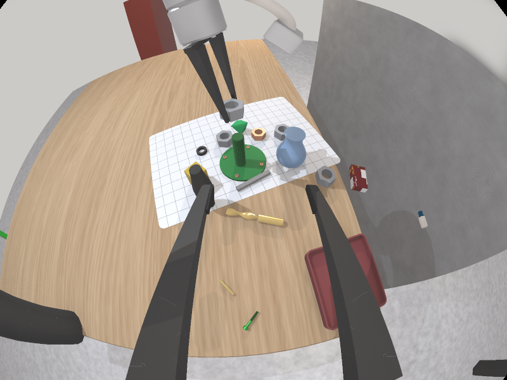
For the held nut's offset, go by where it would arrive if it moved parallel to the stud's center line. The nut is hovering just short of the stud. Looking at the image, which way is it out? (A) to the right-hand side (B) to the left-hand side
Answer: B
